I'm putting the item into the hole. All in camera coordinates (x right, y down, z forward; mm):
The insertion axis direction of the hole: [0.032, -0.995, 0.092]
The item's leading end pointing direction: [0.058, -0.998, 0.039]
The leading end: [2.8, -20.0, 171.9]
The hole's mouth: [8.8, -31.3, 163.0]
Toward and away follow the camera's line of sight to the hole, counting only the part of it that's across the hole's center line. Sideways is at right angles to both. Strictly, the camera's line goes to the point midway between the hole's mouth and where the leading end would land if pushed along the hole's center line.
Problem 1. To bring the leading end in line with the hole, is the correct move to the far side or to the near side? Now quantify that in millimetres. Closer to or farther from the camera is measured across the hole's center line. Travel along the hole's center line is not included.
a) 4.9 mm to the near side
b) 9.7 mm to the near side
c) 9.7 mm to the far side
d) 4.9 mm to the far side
b
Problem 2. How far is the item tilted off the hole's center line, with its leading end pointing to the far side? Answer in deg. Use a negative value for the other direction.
-2.9
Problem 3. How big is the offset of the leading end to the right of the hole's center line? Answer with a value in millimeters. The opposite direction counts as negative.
-5.9
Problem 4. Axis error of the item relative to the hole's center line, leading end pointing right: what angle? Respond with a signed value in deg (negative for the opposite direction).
+1.6
